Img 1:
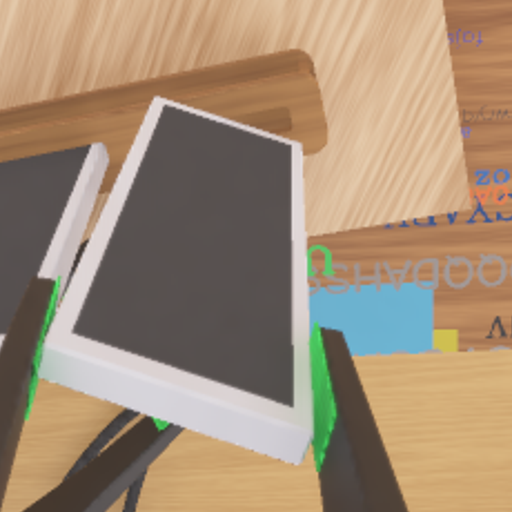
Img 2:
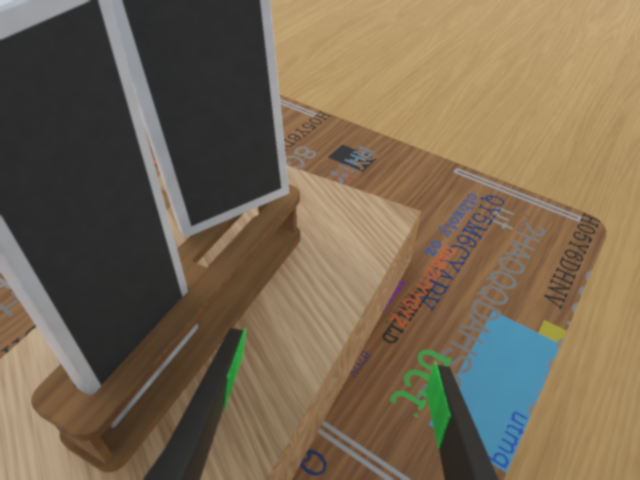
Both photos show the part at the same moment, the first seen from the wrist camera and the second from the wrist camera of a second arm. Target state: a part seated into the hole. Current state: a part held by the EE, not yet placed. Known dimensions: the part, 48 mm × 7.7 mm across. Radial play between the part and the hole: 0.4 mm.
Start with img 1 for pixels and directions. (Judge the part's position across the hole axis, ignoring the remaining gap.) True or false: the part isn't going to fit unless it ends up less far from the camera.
False

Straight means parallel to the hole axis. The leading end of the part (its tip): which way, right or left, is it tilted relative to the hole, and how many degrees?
Right, 3°

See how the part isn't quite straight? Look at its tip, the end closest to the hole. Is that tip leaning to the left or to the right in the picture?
Right

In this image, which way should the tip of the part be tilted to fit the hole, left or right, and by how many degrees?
Left, 3 degrees

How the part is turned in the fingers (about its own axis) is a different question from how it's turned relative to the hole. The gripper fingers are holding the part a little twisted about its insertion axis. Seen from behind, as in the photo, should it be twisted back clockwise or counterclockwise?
Counterclockwise

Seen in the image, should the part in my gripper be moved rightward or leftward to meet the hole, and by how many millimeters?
Leftward, 3.1 mm

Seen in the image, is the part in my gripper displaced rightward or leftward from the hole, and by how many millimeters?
Rightward, 3.1 mm

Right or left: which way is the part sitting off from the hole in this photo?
right

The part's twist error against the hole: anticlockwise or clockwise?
The twist error is clockwise.

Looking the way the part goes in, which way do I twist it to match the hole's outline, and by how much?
Counterclockwise, 30°

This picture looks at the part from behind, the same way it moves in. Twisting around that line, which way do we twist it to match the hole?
Counterclockwise.
